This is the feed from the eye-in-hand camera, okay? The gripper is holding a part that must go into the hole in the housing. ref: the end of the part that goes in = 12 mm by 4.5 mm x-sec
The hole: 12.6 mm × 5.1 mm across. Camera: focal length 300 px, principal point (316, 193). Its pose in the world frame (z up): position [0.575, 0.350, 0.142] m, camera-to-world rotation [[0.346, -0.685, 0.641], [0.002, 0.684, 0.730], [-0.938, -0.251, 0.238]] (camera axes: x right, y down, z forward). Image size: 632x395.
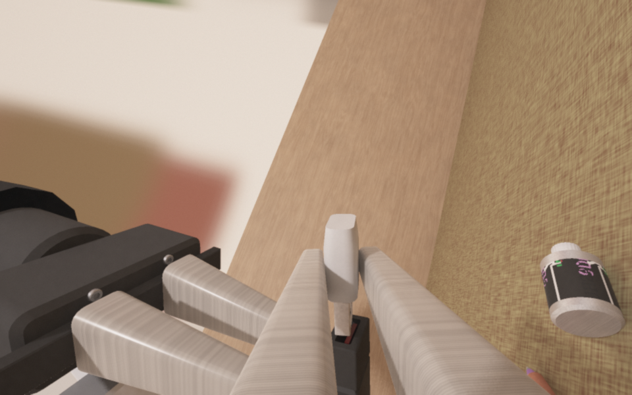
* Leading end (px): (344, 323)
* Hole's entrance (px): (348, 329)
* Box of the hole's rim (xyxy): [334, 316, 361, 344]
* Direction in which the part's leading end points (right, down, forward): [0.04, 0.98, 0.20]
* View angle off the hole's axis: 54°
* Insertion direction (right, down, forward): [0.04, 0.98, 0.20]
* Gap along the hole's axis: 3 mm
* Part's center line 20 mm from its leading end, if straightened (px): (342, 263)
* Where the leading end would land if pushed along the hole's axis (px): (344, 331)
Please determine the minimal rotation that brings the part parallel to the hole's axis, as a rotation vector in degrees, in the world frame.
[0, 0, 0]
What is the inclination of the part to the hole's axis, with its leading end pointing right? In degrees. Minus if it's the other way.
0
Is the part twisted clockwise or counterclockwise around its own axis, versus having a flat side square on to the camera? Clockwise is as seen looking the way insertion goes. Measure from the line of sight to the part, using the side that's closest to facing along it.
Clockwise
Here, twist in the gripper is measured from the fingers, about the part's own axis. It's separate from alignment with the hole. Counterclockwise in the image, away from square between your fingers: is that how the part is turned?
No
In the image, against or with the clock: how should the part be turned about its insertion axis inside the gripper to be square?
against the clock
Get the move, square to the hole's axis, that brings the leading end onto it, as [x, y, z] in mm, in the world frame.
[1.0, 0.3, -1.0]
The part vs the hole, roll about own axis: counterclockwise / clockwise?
Counterclockwise
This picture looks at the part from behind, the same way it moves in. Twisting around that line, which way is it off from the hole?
Counterclockwise.
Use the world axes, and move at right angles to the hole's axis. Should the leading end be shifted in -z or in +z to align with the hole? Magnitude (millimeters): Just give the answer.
1 mm -z
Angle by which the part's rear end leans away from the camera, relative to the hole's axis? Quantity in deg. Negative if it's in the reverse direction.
0
